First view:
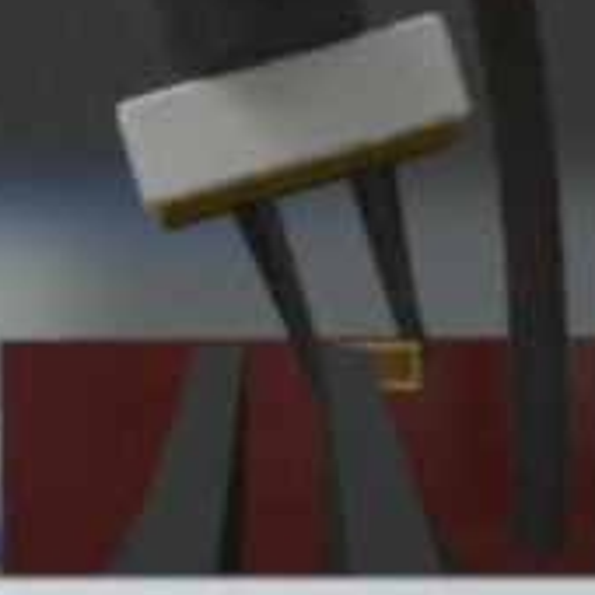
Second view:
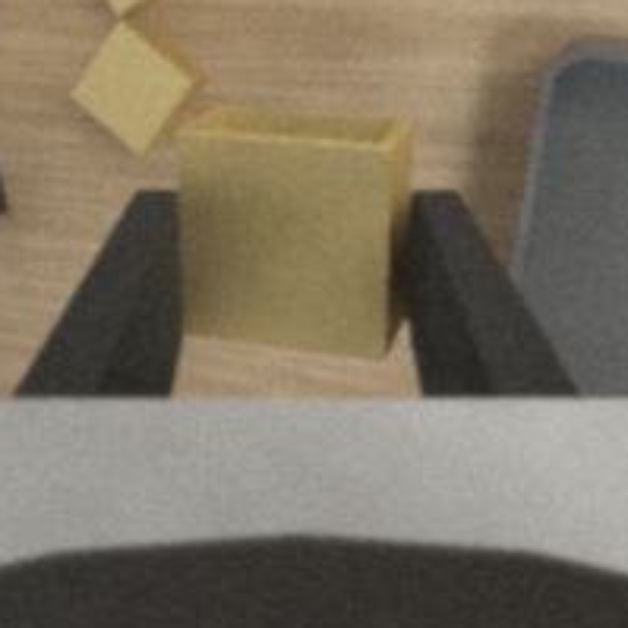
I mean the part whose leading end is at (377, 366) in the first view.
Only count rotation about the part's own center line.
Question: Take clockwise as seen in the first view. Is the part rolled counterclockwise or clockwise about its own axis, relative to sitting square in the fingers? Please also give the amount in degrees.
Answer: 17 deg clockwise
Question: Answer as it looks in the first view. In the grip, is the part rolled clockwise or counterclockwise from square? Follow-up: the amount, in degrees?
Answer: 17 deg clockwise
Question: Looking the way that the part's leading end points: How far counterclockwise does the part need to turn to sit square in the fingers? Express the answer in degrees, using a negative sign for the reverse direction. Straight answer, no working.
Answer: -17
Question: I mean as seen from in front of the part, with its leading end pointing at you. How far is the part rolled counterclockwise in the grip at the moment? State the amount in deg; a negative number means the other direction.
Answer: -17
